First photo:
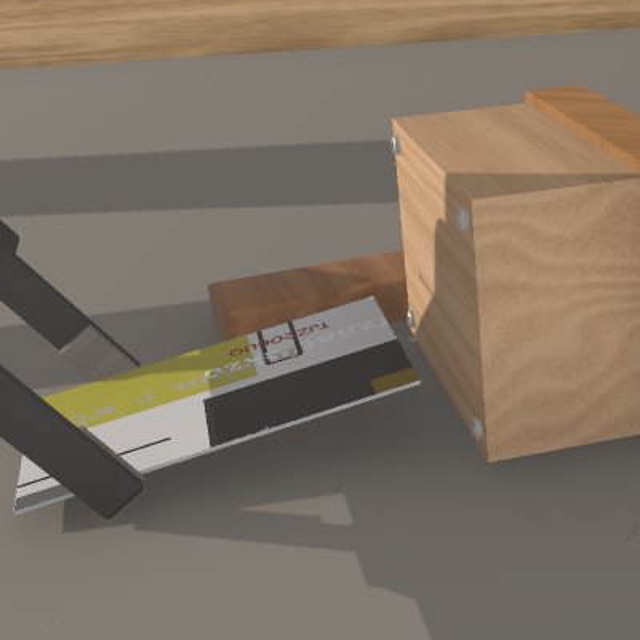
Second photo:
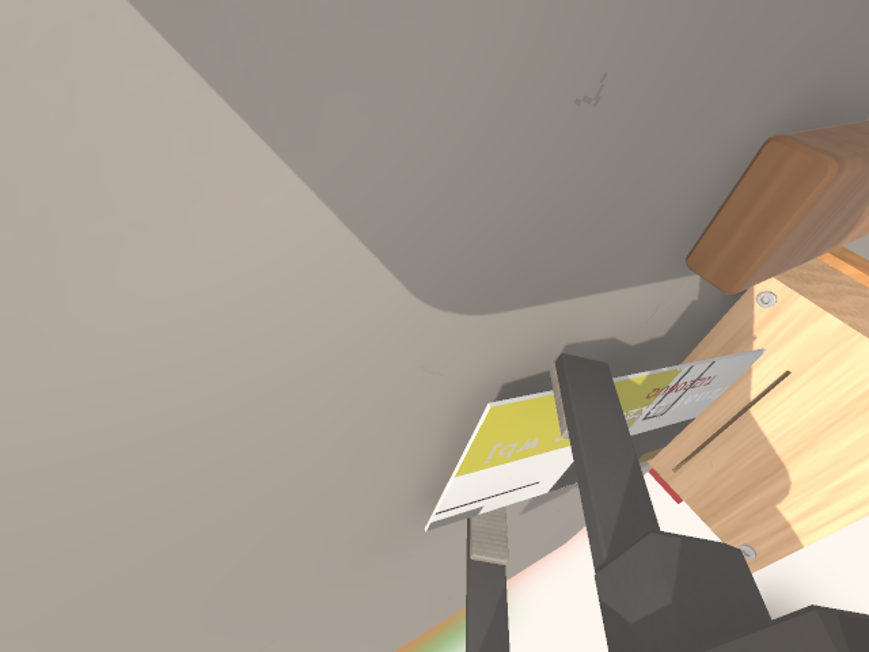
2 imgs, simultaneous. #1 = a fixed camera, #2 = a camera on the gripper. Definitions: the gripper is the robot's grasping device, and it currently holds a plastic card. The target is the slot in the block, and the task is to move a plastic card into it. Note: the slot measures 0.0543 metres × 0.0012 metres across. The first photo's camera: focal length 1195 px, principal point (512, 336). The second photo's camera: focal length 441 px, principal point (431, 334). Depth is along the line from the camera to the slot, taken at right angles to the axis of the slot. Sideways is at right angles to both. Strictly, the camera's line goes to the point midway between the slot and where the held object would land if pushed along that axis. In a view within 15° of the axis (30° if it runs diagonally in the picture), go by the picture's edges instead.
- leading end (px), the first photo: (395, 336)
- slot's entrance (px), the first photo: (444, 312)
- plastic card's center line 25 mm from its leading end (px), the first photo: (291, 368)
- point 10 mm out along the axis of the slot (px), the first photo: (401, 319)
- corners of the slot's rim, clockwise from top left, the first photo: (419, 274), (473, 352), (473, 358), (420, 278)
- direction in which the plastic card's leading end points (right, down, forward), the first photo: [0.94, -0.30, 0.18]
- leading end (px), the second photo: (701, 410)
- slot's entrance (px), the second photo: (723, 427)
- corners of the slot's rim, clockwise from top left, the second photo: (673, 468), (784, 372), (788, 375), (676, 471)
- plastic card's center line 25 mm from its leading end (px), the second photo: (643, 426)
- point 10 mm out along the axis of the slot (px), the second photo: (707, 438)
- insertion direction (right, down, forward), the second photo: [0.83, -0.21, 0.51]
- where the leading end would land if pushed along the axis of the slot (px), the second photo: (719, 400)
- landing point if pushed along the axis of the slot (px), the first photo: (440, 329)
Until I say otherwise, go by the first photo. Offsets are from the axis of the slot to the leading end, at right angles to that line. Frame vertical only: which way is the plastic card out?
Toward the bottom
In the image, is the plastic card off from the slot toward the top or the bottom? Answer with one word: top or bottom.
bottom
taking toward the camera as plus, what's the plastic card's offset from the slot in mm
-8.2 mm
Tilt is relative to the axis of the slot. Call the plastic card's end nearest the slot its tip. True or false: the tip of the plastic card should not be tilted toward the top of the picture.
True
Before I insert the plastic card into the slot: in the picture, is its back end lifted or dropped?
Dropped
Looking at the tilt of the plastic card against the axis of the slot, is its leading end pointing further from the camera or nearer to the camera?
nearer
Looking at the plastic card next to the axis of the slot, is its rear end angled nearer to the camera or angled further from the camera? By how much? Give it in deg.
3° further
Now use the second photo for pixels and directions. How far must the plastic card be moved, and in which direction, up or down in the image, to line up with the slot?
7.3 mm down
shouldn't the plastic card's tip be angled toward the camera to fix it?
no
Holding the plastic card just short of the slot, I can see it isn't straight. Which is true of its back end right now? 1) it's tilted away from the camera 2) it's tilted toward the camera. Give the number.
1
